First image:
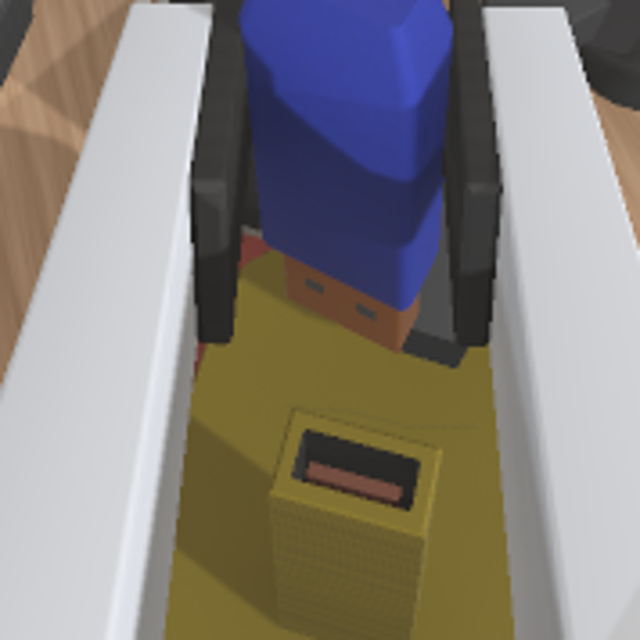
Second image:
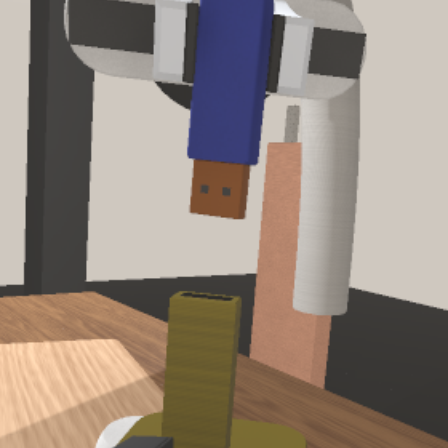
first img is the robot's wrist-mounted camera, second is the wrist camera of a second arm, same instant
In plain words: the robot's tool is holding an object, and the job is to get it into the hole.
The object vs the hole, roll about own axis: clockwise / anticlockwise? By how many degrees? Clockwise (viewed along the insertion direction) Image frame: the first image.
13° clockwise

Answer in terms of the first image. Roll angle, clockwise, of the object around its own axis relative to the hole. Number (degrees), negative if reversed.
13

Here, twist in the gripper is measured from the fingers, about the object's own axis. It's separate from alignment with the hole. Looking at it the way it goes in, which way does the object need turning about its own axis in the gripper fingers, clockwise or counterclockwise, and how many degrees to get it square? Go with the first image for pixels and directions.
27° counterclockwise

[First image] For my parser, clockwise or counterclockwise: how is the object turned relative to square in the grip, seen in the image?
clockwise

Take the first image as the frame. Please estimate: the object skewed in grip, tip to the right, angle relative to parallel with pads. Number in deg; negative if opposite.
1

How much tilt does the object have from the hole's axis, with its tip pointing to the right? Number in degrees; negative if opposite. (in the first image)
1

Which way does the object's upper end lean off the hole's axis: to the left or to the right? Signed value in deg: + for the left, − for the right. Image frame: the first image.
1

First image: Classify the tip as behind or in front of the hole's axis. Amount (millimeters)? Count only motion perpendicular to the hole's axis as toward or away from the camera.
7.6 mm behind

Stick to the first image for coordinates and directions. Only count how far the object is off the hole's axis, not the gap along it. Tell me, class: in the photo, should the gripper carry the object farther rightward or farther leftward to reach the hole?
It should carry it farther rightward.

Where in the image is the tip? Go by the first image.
(352, 305)

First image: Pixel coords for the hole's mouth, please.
(356, 469)

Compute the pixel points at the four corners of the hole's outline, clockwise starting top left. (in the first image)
(303, 427), (421, 460), (411, 512), (290, 478)

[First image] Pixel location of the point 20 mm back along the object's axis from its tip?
(349, 198)

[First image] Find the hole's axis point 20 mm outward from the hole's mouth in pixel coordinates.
(359, 389)

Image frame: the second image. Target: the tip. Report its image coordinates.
(217, 216)

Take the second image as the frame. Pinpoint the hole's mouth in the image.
(206, 296)

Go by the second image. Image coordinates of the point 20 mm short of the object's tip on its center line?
(225, 125)

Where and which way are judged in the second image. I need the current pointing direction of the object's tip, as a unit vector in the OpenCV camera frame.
[-0.11, 0.98, 0.15]

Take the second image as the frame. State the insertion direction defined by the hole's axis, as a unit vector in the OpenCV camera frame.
[-0.09, 0.99, 0.14]

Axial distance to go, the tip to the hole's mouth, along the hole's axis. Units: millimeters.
20.1 mm

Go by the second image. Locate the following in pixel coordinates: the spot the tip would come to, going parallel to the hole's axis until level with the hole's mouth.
(210, 303)

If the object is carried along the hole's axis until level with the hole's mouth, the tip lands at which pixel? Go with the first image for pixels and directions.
(350, 390)
